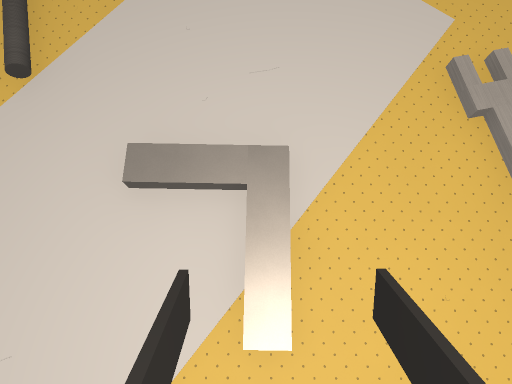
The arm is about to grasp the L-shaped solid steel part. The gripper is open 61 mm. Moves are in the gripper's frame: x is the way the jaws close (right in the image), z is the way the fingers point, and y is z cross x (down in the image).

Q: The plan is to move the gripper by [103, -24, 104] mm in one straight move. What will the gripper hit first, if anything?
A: Nothing

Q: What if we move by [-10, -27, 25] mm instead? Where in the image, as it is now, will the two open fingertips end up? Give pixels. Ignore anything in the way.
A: [172, 197] and [330, 197]

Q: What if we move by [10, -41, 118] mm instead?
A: [235, 143] and [332, 142]

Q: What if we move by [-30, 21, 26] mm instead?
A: [131, 308] and [278, 308]

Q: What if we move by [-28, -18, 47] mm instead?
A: [144, 205] and [280, 204]
